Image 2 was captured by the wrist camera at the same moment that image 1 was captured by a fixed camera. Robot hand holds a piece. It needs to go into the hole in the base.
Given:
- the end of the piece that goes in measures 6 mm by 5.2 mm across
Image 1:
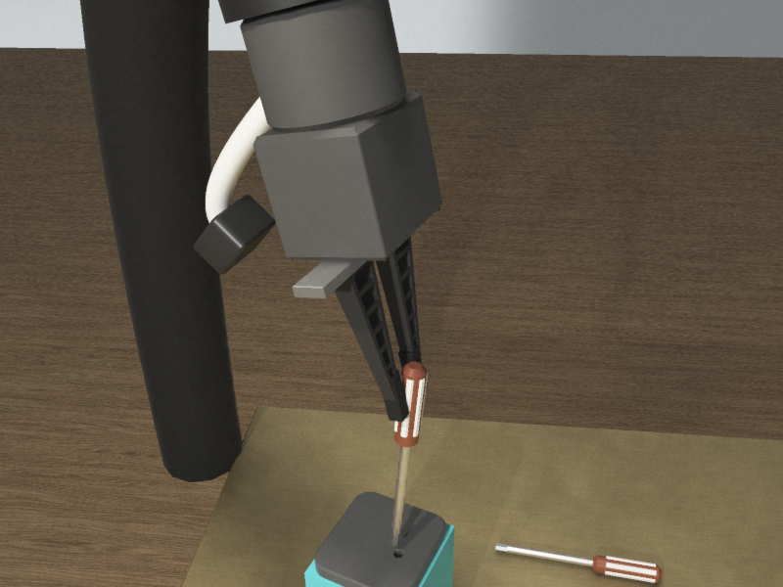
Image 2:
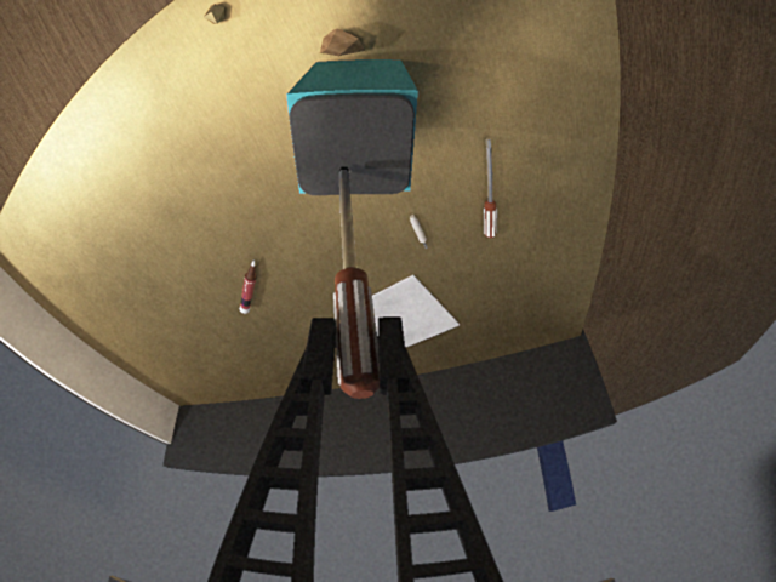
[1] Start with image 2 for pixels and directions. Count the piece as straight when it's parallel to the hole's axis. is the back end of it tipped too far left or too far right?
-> right

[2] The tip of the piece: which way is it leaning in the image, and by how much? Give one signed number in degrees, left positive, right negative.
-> 6°

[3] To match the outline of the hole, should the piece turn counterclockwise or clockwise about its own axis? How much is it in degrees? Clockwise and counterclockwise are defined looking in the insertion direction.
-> Unclear from this view: somewhere between 13° clockwise and 15° counterclockwise. I'd look again from closer, or from another side.

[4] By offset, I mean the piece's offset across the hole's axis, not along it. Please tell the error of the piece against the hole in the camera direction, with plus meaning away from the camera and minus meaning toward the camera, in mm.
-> -2.7 mm

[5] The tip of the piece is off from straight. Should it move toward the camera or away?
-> away

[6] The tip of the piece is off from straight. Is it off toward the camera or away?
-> toward
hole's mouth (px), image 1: [398, 553]
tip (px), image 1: [394, 543]
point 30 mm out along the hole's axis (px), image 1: [397, 519]
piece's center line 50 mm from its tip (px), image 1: [401, 481]
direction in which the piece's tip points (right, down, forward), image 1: [-0.08, 0.88, 0.46]
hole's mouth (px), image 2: [344, 170]
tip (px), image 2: [343, 173]
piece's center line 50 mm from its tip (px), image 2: [347, 228]
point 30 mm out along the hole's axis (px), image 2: [341, 196]
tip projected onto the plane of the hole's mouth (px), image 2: [344, 166]
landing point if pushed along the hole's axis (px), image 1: [394, 551]
